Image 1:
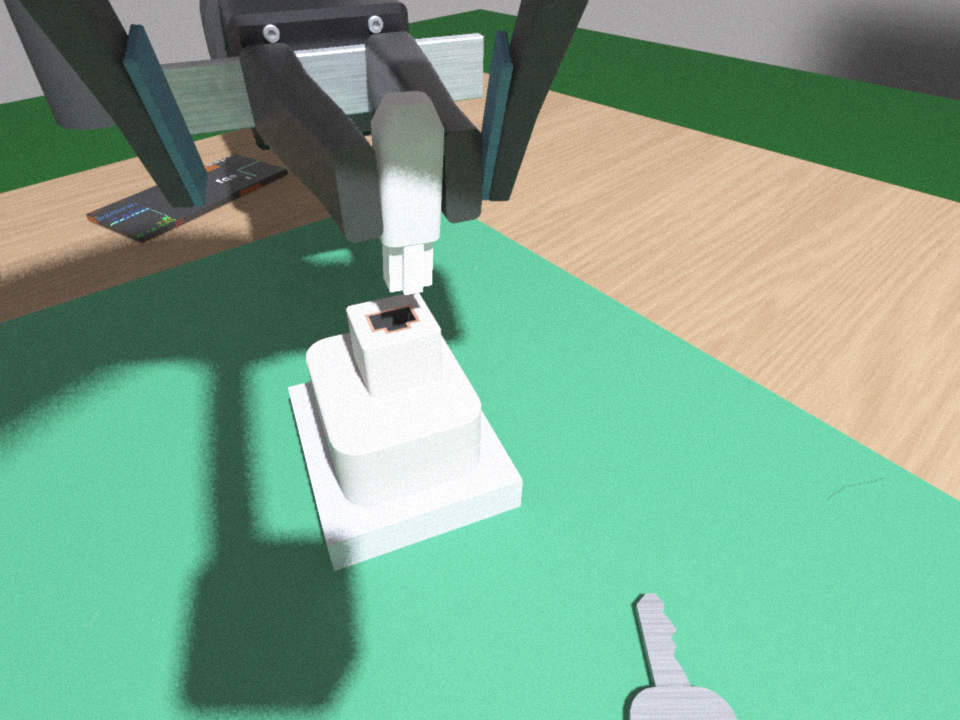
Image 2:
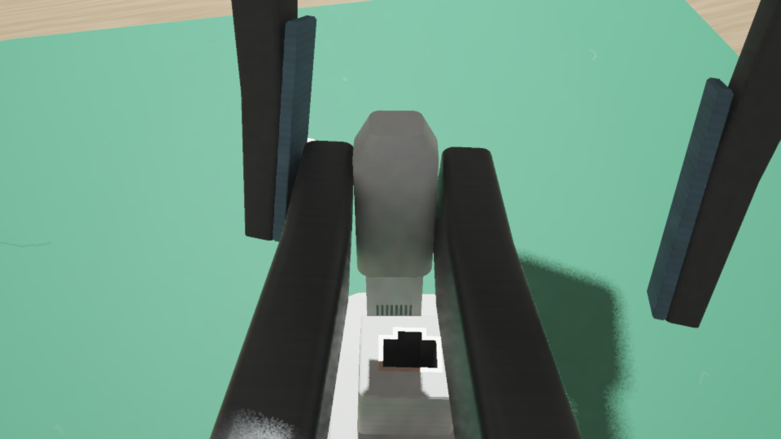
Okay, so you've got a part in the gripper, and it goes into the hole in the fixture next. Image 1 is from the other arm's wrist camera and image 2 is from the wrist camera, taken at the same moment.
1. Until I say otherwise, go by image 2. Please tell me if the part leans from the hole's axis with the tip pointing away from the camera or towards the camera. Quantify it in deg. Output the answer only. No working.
Towards, 4°

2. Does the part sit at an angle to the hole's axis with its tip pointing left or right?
Right

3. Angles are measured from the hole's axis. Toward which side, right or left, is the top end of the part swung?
left

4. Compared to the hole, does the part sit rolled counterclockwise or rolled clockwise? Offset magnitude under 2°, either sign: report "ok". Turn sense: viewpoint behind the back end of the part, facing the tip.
ok

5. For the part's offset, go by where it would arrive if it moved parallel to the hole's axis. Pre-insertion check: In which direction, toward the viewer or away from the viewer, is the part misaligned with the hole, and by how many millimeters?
Away from the viewer, 3.3 mm
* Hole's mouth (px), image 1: (392, 318)
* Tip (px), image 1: (407, 282)
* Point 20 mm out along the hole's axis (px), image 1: (385, 257)
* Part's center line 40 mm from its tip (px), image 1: (407, 137)
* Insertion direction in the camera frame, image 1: [0.01, 0.76, 0.64]
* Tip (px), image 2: (394, 304)
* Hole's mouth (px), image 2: (410, 353)
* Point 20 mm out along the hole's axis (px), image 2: (417, 302)
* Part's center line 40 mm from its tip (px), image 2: (395, 162)
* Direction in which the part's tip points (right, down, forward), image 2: [-0.01, 0.72, 0.69]
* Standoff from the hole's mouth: 13.5 mm
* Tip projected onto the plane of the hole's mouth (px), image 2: (390, 338)
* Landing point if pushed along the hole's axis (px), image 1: (411, 322)
